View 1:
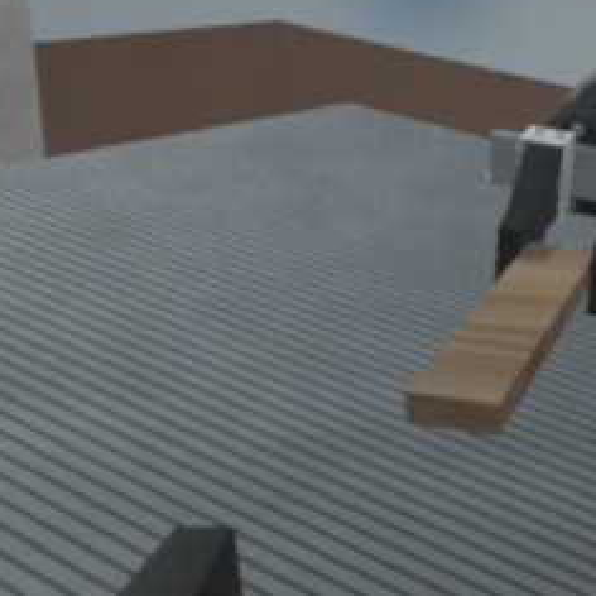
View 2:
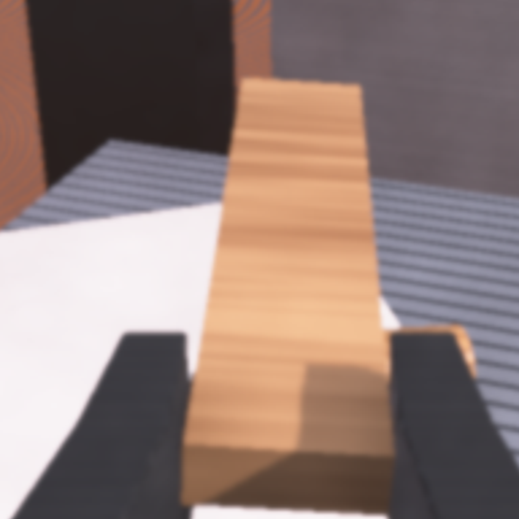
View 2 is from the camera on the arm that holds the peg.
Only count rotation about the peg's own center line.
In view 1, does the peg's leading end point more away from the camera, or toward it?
toward
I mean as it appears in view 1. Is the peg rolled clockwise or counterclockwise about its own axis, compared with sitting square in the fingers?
counterclockwise
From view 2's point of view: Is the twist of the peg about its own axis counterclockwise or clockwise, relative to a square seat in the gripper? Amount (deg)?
clockwise, 4 deg
